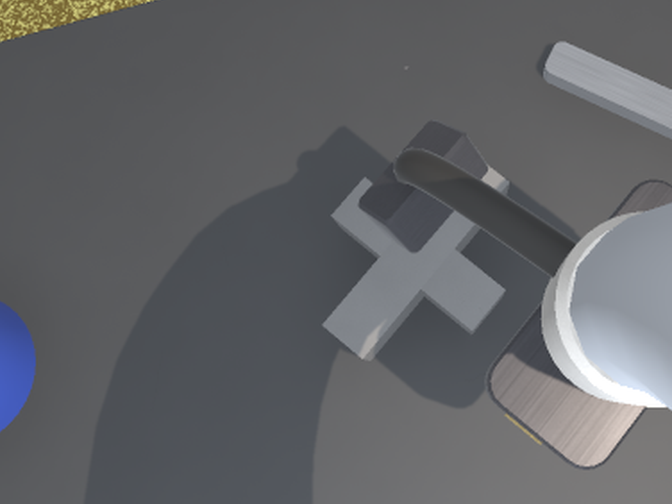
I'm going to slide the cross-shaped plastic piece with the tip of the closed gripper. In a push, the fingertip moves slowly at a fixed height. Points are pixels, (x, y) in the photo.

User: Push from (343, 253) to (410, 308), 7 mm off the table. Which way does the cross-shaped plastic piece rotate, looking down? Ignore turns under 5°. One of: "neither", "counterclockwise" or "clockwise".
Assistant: counterclockwise
